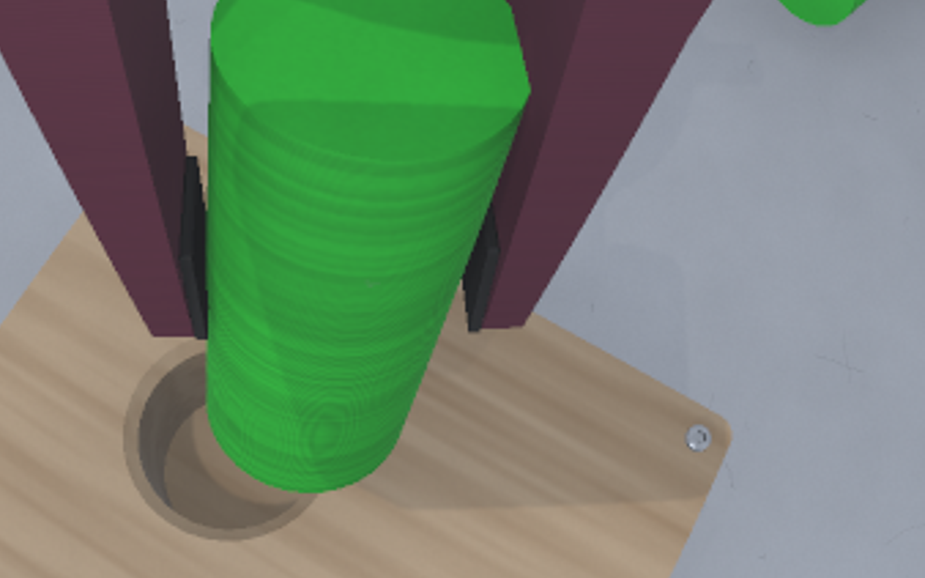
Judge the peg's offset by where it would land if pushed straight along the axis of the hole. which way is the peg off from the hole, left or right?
right
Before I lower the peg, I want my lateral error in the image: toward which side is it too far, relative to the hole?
The right.
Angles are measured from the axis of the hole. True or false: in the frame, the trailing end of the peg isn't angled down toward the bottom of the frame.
True
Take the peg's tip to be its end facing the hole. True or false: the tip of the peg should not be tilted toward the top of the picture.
False
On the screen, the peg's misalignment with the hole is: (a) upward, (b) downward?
(a) upward
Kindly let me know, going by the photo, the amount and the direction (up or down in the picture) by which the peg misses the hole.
Up, 2.7 mm
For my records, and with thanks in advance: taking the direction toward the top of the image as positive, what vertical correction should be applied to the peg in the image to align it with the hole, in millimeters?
-2.7 mm
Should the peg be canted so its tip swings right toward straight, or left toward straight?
Right
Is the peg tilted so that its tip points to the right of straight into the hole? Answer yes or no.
no
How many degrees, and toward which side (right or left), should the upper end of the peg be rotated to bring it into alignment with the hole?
6° to the left
